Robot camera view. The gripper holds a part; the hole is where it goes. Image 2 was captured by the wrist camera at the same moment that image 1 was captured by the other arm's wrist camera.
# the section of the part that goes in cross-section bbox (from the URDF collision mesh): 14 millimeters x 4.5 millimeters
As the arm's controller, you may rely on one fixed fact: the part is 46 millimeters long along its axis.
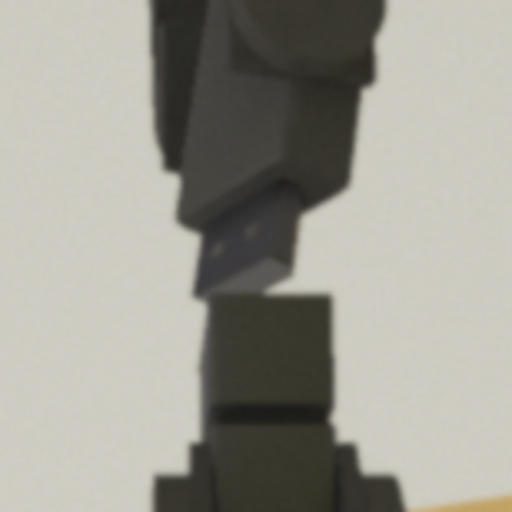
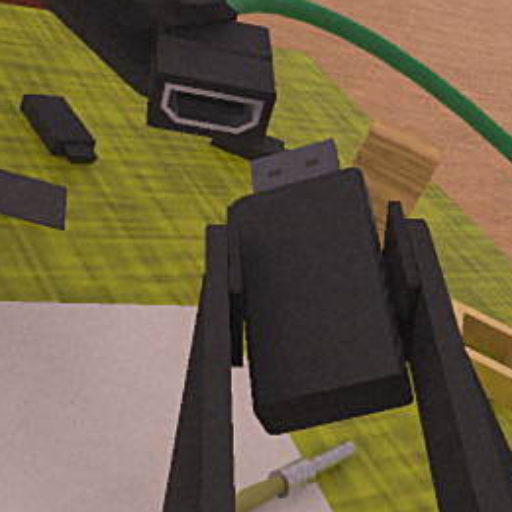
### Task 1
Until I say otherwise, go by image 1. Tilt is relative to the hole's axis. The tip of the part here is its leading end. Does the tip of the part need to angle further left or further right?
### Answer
Further right
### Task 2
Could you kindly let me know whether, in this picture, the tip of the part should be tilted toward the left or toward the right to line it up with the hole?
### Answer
The tip should be tilted toward the right.
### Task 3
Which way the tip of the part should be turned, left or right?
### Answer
It should be turned to the right.
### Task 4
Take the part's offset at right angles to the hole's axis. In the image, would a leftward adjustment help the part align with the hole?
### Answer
No
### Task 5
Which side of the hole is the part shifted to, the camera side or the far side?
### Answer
The far side, 13.7 mm.
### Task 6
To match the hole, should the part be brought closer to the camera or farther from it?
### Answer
Closer
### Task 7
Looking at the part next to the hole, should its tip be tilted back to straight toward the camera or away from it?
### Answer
Its tip should be tilted back away from the camera.
